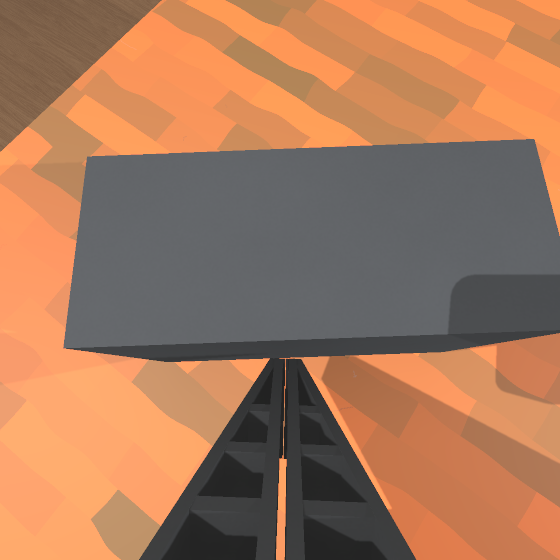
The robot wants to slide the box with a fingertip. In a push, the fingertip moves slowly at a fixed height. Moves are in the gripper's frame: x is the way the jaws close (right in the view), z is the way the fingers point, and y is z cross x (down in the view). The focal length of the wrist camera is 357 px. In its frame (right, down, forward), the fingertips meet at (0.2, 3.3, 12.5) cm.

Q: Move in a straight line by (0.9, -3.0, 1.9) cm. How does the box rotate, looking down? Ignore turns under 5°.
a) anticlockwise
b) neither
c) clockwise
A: b
